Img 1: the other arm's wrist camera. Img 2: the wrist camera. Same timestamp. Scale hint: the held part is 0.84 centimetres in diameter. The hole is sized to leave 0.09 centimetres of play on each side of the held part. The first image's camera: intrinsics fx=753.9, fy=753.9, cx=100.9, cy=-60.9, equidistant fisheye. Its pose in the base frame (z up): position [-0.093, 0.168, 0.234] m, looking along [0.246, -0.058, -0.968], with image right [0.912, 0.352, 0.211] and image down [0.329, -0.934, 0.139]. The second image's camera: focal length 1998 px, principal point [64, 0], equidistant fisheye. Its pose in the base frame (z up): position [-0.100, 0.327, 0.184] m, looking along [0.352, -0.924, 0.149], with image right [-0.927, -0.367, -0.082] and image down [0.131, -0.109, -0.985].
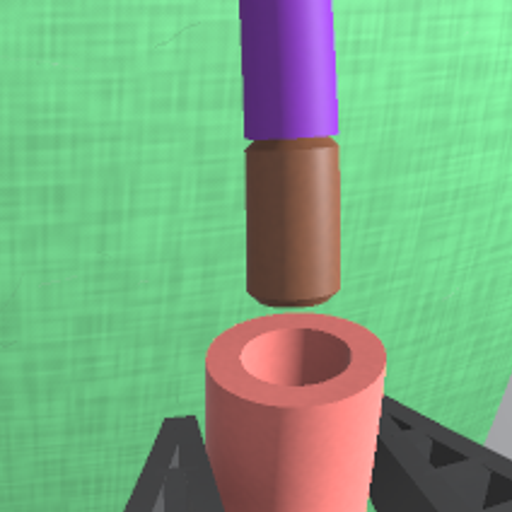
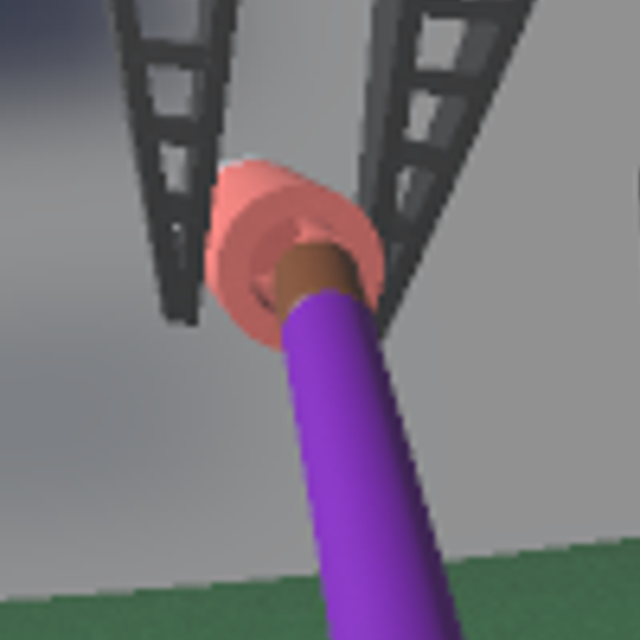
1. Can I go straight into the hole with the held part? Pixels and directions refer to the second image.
Not yet. Tilt the held part's tail end 4° to the right and 14° toward the top of the picture, pivoting on its leading end. Then push it straight in.
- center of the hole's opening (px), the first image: [296, 355]
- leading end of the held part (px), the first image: [293, 299]
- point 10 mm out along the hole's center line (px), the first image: [300, 261]
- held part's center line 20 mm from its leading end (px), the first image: [289, 79]
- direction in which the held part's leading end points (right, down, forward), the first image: [0.02, 0.97, -0.23]
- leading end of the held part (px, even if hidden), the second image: [315, 276]
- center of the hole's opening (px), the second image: [300, 269]
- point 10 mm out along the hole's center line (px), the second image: [315, 281]
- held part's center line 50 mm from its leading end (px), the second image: [370, 519]
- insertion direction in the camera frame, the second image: [-0.03, 0.01, 1.00]
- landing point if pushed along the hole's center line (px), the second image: [305, 269]
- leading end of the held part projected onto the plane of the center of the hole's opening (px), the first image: [291, 356]
